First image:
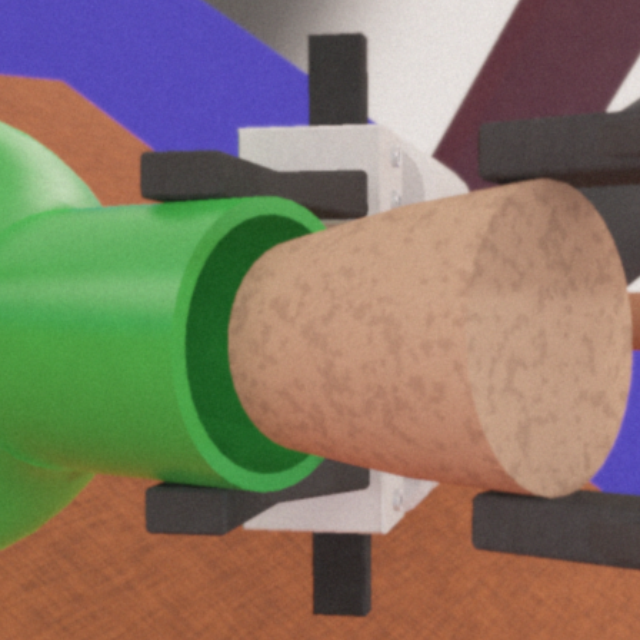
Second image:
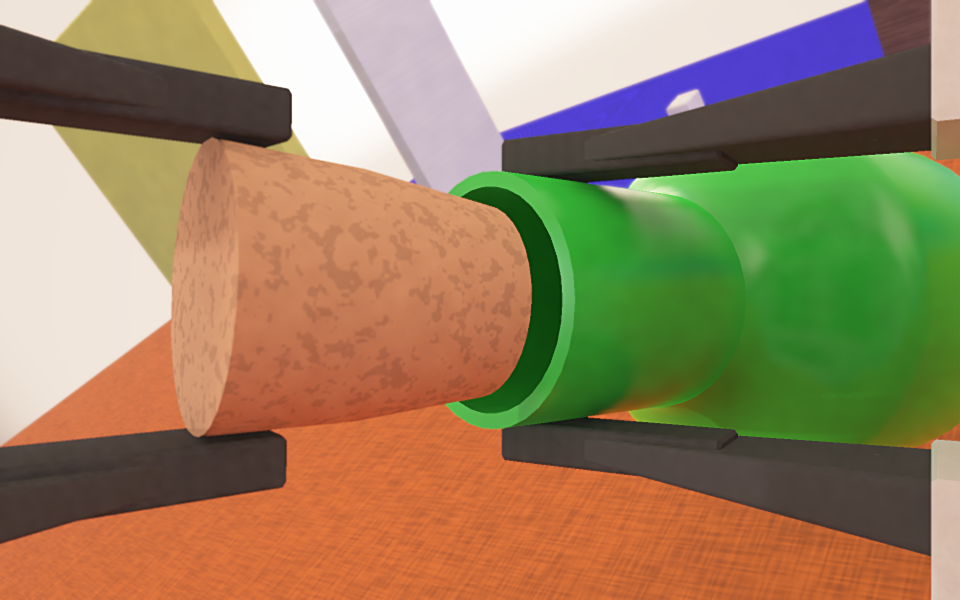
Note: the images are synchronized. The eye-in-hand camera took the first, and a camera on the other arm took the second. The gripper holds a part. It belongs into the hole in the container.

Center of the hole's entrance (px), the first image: [277, 344]
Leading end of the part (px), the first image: [308, 345]
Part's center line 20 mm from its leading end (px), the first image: [434, 341]
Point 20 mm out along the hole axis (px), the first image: [412, 347]
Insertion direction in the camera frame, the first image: [-0.87, -0.02, 0.50]
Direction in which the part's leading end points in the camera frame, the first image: [-0.80, 0.02, 0.60]
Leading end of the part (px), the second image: [475, 300]
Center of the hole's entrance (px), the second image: [482, 300]
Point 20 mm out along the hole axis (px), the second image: [358, 300]
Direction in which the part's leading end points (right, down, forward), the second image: [0.85, 0.04, 0.53]
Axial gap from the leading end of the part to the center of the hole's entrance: 3.1 mm
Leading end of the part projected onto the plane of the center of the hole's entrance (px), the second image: [492, 300]
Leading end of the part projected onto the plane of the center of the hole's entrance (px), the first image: [288, 344]
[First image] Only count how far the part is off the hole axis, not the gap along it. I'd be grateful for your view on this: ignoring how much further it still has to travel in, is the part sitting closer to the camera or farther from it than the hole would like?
farther
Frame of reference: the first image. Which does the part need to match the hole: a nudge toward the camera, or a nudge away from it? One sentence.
It needs a nudge toward the camera.
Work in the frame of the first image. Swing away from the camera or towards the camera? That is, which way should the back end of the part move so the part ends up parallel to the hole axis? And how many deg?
7° away
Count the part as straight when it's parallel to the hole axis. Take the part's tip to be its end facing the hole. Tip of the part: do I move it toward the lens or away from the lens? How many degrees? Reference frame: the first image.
Toward the lens, 7°
